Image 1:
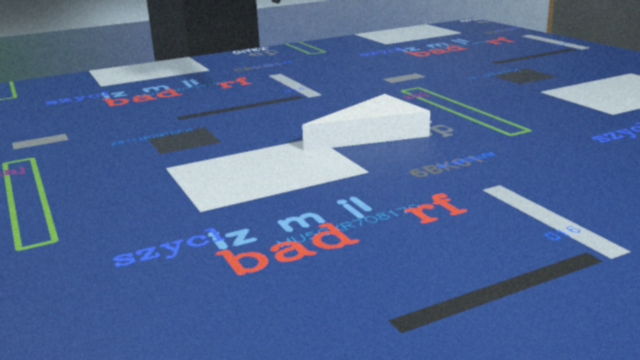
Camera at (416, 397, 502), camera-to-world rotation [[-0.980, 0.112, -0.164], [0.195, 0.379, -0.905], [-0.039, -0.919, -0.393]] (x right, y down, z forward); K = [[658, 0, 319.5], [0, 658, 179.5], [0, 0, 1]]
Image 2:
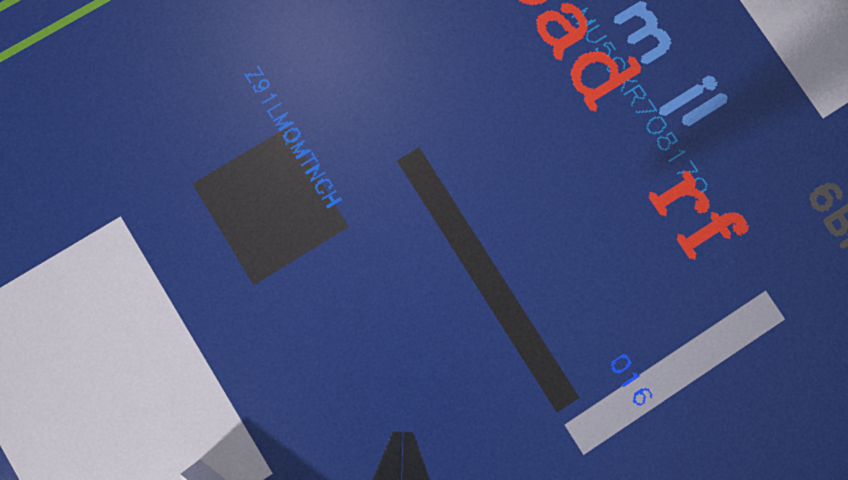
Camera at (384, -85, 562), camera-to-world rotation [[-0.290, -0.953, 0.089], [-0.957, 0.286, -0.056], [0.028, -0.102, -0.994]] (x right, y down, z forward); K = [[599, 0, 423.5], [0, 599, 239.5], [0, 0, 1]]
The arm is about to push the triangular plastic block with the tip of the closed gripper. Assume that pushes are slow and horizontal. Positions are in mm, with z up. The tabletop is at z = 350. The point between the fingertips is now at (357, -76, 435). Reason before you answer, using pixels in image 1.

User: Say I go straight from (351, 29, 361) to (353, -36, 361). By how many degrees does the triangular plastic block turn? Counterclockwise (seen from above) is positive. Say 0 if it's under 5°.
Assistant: Center of mass: (373, 121)
Path: (315, 150) to (295, 119)
Looking along the push, its line passes 51 mm left of the center of mass.
Pushing on the left turns it clockwise.
Answer: -33
